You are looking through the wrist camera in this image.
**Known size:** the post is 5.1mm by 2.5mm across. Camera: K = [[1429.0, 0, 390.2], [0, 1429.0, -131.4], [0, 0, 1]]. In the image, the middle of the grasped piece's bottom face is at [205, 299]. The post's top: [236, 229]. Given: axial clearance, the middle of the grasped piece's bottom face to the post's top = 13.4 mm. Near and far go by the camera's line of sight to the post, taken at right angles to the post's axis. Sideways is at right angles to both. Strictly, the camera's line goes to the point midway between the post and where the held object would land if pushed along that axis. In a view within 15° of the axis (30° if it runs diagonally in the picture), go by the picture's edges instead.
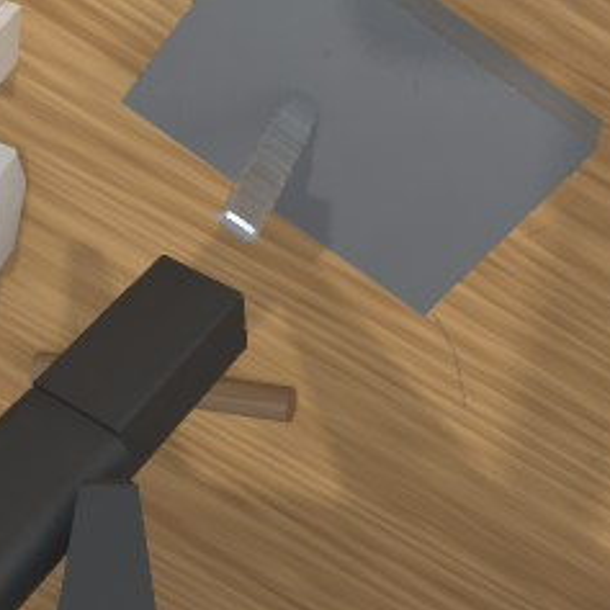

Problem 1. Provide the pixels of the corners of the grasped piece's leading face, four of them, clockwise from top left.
[162, 250], [245, 292], [249, 347], [168, 305]
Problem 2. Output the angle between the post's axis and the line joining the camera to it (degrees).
45.0
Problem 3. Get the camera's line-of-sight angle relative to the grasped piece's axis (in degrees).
60.0
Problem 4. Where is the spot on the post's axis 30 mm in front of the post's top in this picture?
[124, 442]
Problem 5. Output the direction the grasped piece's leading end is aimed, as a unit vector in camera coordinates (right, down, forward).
[0.53, -0.44, 0.73]
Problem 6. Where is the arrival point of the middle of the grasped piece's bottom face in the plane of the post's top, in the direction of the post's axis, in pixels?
[250, 213]
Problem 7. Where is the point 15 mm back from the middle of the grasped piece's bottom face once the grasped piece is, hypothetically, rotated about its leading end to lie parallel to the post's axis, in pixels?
[146, 412]
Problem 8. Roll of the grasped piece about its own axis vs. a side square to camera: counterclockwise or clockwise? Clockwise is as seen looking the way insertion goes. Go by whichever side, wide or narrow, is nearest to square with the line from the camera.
counterclockwise
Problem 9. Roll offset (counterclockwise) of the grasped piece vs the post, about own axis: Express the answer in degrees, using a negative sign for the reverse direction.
31.9
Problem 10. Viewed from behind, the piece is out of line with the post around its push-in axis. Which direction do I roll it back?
Clockwise
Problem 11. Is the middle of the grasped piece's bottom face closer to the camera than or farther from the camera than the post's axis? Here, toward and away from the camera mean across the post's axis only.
closer
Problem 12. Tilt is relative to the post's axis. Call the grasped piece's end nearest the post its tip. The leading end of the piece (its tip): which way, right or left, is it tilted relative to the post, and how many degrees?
Right, 14.2°
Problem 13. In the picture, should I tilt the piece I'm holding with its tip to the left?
Yes
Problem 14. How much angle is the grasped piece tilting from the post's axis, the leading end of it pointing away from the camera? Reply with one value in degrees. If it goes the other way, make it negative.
-11.2
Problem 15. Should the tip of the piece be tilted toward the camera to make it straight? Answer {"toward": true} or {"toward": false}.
{"toward": false}
